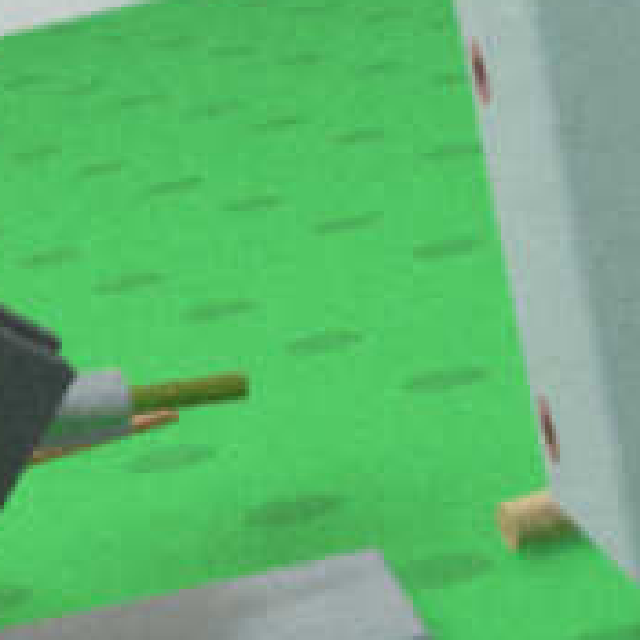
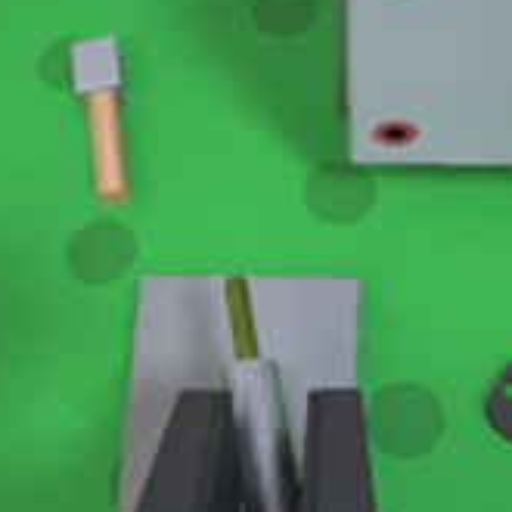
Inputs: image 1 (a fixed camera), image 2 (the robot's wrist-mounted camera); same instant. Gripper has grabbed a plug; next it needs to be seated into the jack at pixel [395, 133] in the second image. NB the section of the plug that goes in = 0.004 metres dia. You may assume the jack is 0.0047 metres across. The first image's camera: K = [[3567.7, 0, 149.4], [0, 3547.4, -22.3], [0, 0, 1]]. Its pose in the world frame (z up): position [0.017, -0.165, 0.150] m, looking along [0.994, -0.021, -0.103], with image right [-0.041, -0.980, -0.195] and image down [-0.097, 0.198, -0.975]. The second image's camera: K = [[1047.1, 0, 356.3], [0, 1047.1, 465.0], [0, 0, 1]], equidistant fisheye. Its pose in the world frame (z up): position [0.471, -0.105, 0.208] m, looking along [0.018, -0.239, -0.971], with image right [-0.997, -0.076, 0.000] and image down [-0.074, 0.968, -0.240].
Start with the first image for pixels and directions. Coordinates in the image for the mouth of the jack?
[548, 430]

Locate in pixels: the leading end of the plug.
[246, 384]

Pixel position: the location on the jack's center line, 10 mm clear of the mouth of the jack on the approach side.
[474, 446]

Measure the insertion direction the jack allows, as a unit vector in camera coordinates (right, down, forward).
[0.97, -0.21, 0.10]

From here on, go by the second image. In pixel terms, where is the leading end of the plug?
[235, 279]

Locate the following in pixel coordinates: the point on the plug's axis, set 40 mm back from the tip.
[271, 494]

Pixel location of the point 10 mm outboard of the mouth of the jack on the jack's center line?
[396, 177]

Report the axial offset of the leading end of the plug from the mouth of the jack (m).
0.0349 m

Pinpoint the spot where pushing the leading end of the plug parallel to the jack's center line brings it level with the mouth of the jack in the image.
[244, 111]

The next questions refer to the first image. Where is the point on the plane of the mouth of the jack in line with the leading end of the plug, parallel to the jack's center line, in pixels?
[491, 330]

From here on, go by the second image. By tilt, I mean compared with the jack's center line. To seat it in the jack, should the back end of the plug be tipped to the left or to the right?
left

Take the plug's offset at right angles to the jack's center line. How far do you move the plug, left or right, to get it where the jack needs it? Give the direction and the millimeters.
28.8 mm right

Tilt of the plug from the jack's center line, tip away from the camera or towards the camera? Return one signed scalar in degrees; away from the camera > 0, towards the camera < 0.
7

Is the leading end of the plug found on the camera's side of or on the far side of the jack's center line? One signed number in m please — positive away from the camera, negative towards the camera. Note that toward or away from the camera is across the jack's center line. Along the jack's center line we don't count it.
-0.0071

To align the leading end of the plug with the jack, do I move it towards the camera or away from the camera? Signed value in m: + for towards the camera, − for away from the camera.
-0.0071

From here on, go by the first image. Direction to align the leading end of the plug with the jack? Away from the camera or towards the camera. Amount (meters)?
Towards, 0.0257 m

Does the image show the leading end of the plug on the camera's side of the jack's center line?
No

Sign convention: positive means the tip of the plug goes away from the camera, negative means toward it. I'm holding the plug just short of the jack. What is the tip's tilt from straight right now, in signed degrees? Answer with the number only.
12

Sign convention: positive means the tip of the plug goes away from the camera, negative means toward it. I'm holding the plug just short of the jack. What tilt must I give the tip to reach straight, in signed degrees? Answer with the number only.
-12
